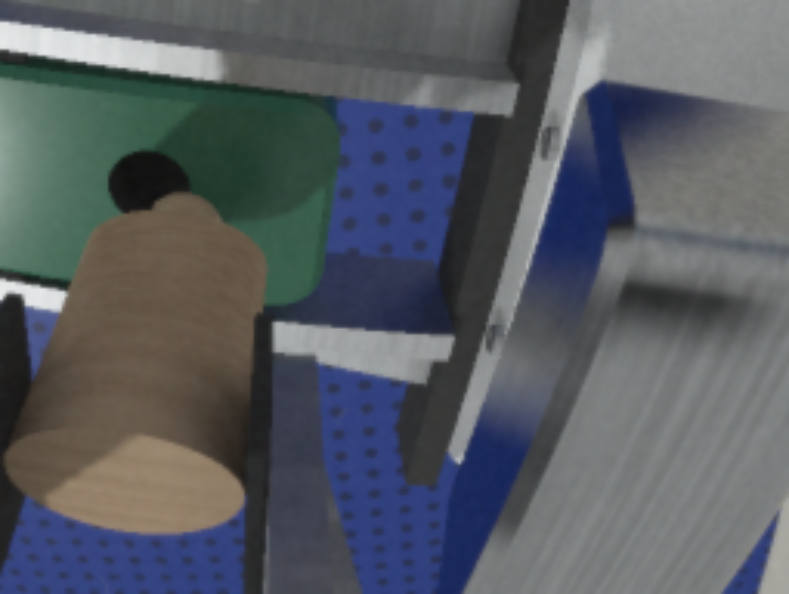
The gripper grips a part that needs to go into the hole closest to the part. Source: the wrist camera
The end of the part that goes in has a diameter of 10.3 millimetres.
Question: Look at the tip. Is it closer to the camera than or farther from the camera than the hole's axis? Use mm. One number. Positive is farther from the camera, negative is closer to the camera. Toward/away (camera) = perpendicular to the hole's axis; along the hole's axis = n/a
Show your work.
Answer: Tip at (185, 223), hole at (149, 187)
Gap along the axis ≈ 2.5 mm
Pushed straight in, it lands at (186, 214)
Its miss has a component of 16.1 px farther from the camera
Scale that way ≈ 6.09 px/mm
Offset = 16.1 / 6.09 = 2.6 mm
Final answer: +2.6
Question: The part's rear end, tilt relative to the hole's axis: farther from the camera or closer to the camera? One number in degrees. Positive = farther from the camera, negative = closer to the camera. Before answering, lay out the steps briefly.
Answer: If it were straight, the part would be seen about 31° from end-on
It's seen about 31° from end-on
Its rear end leans 31 - 31 = 0°
Final answer: 0
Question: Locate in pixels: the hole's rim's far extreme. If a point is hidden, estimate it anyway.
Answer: (140, 222)
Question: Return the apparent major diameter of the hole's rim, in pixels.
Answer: 84
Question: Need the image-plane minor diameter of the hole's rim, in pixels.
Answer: 72
